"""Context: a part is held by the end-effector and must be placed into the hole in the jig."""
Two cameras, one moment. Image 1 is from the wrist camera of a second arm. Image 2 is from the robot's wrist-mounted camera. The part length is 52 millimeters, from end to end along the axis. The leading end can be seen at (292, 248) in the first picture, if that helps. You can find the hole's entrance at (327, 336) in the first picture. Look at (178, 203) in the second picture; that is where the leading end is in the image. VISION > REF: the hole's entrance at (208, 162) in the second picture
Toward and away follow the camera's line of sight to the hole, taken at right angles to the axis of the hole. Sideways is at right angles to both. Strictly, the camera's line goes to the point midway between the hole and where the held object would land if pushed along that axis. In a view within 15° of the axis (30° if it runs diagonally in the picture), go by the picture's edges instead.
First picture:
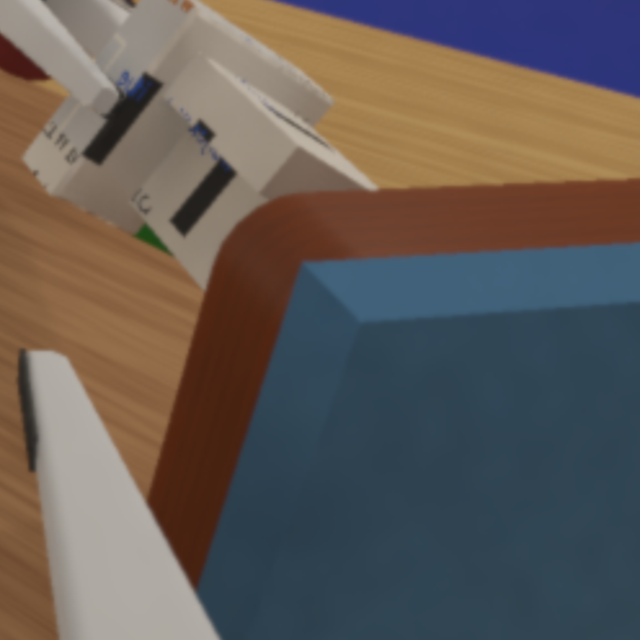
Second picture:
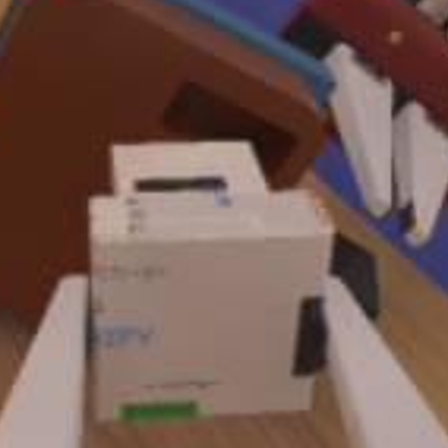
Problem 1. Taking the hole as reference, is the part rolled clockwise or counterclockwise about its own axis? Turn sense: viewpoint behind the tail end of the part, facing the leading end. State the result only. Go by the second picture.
counterclockwise
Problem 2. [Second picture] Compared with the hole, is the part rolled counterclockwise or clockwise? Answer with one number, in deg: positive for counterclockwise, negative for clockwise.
28
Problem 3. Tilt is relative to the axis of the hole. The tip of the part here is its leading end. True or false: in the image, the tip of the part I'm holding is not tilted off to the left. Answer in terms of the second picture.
False
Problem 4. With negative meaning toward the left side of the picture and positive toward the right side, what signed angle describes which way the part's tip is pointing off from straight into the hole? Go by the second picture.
-4°
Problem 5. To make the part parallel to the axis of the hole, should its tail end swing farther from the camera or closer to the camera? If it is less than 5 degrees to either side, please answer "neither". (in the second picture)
neither
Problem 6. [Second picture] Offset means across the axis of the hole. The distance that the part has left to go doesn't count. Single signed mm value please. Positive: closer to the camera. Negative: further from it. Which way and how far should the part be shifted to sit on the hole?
-5.5
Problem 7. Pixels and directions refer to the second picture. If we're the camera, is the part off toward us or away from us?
toward us
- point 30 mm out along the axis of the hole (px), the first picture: (238, 242)
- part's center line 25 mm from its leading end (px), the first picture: (223, 176)
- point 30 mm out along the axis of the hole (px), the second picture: (218, 221)
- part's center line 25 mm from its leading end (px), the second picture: (191, 258)
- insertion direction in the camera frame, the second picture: [0.00, -0.56, 0.83]
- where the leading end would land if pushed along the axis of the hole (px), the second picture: (173, 148)
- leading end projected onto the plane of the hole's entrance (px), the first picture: (380, 337)
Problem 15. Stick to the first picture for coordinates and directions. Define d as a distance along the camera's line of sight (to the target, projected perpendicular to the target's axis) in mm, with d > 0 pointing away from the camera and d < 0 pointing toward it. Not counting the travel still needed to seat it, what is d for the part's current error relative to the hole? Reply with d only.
8.6
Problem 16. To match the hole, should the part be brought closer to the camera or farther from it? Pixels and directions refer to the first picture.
Closer
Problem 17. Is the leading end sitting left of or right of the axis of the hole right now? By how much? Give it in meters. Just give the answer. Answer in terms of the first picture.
0.0060 m right
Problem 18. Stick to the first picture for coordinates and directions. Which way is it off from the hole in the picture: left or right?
Right
